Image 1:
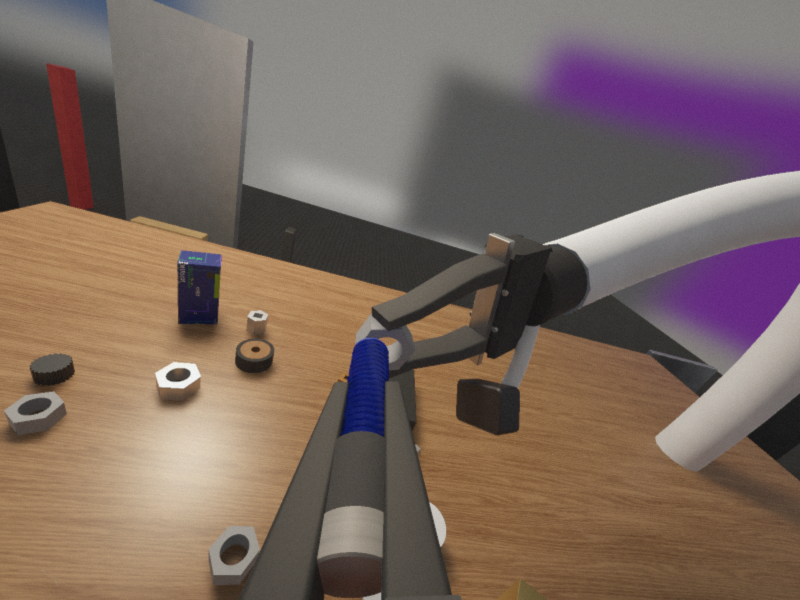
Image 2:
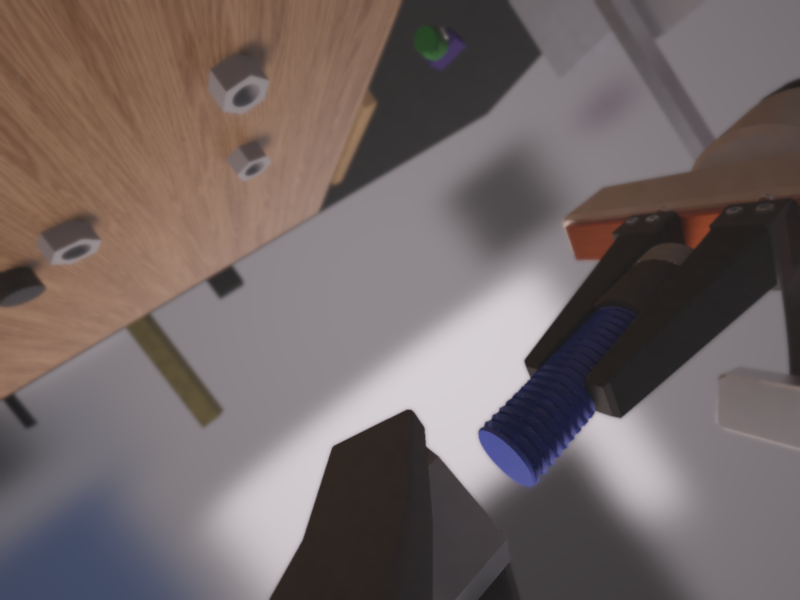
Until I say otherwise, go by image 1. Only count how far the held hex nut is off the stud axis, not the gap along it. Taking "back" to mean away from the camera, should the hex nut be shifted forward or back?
forward

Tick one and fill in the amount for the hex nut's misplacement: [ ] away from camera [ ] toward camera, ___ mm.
Away from camera, 13.0 mm

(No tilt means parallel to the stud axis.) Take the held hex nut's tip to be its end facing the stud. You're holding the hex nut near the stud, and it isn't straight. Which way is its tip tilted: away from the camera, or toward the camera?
away

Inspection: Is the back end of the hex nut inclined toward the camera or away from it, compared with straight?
The back end is inclined 3° toward the camera.

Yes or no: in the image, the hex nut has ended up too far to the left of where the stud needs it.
No

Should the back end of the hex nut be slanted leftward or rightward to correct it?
It should be slanted rightward.

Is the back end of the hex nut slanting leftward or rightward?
It slants leftward.

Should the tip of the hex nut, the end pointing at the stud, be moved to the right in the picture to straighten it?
No
